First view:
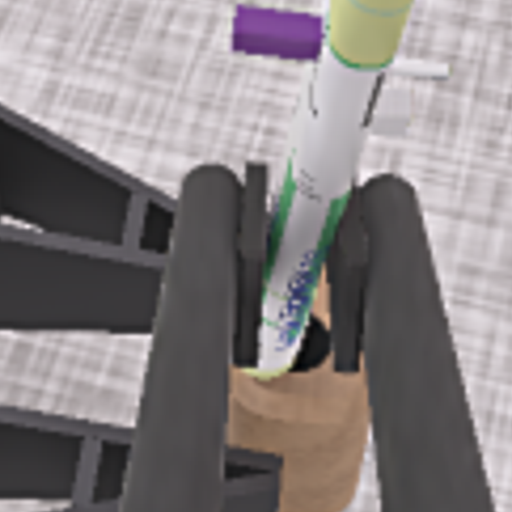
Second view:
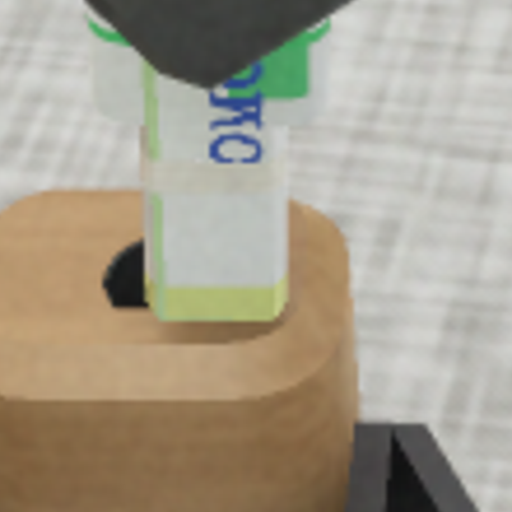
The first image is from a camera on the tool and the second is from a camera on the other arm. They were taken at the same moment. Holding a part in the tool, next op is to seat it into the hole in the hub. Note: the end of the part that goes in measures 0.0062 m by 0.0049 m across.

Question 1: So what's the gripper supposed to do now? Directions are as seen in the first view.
Swing the part's rear end 5° to the left and 3° further from the camera, pivoting on its tip. Roll it 4° clockwise, as seen from its rear end. Move the part 3.0 mm to the right and 2.0 mm further from the camera. Then slide it straight in.
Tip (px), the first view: (262, 349)
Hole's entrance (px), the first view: (296, 341)
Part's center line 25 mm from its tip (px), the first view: (303, 209)
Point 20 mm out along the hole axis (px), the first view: (310, 219)
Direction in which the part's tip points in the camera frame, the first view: [-0.14, 0.54, 0.83]
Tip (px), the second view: (216, 298)
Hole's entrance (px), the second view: (179, 278)
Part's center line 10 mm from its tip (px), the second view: (211, 103)
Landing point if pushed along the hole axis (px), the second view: (219, 322)
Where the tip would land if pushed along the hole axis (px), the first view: (261, 356)

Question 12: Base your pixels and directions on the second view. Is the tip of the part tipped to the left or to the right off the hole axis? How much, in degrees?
4° left

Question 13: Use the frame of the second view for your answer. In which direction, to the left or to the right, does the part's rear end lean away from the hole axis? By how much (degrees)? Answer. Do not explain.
4° right

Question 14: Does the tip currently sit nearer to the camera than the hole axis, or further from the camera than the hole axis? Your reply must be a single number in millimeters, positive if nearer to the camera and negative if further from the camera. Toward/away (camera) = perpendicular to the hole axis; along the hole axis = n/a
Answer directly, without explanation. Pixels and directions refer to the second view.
3.3
